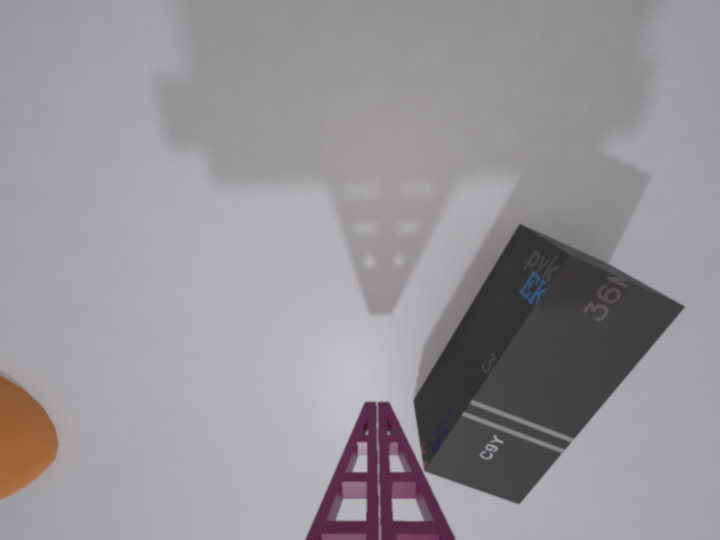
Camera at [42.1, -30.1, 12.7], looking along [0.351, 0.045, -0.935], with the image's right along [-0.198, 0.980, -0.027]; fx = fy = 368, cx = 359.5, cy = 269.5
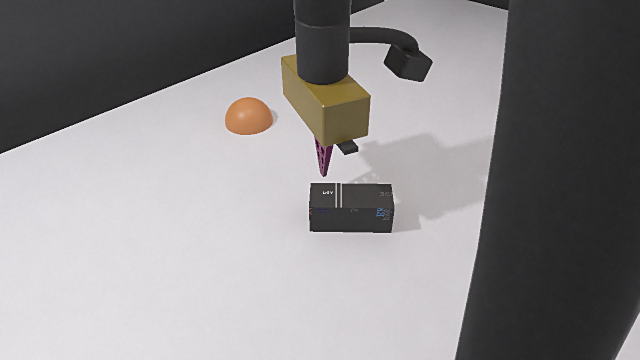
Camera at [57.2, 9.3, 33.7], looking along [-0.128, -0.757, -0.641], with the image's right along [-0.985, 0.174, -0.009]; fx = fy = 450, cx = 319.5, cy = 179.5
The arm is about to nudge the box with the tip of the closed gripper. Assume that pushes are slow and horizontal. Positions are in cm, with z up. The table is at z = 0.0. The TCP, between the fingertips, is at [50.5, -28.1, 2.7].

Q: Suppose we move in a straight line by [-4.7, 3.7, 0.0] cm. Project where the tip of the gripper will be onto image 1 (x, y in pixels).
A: [533, 303]

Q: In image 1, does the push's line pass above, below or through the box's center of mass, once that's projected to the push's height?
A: Above it

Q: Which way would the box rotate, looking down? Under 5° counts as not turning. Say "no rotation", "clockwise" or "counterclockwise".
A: clockwise
